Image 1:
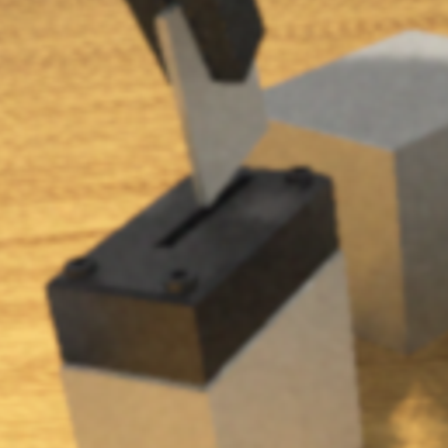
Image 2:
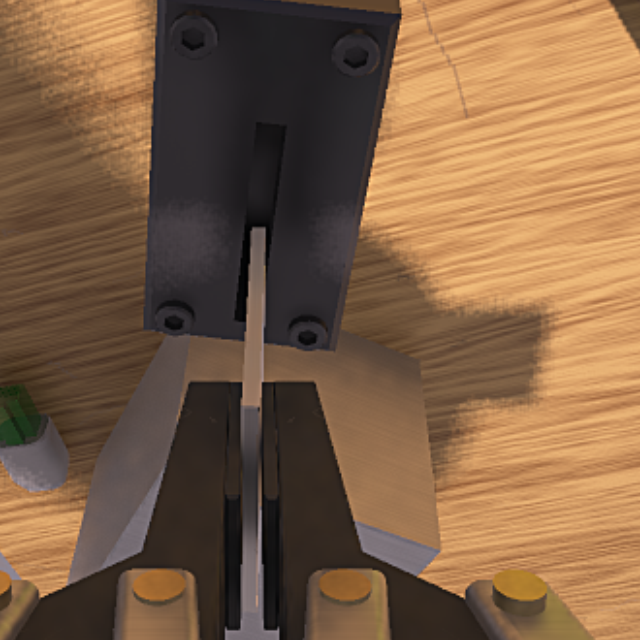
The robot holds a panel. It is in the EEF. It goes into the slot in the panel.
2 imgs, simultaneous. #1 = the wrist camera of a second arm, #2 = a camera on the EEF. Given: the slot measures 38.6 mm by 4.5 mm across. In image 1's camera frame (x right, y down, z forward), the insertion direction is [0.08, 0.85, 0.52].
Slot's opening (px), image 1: [208, 209]
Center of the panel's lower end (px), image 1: [235, 165]
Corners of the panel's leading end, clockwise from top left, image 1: [260, 128], [269, 129], [208, 206], [199, 206]
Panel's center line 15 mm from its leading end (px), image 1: [222, 102]
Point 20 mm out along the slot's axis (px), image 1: [194, 118]
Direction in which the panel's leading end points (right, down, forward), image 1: [0.13, 0.80, 0.58]
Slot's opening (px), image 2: [258, 230]
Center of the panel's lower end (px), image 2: [257, 322]
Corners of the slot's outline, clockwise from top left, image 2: [256, 122], [286, 125], [260, 323], [233, 321]
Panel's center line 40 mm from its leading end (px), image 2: [250, 511]
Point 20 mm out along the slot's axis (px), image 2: [250, 315]
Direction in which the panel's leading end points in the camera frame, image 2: [0.03, -0.48, 0.87]
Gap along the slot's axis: 3.1 mm
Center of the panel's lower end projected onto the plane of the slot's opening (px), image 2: [258, 310]
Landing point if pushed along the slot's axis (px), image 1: [237, 178]
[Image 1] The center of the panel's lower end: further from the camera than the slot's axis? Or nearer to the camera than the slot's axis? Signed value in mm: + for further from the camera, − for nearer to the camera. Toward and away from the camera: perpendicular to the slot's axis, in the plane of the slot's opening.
14.8
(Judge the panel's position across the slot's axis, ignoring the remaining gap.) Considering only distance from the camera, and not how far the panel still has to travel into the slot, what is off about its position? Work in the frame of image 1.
It is too far from the camera
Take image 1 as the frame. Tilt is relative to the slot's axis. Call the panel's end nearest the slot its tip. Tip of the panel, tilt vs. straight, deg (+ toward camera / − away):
-4°
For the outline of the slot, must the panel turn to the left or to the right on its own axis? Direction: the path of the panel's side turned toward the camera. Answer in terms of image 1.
Left
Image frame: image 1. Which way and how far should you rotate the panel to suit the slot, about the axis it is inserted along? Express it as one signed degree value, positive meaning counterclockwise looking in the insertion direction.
-5°
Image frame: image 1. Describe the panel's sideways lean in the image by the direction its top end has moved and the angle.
Left, 4°
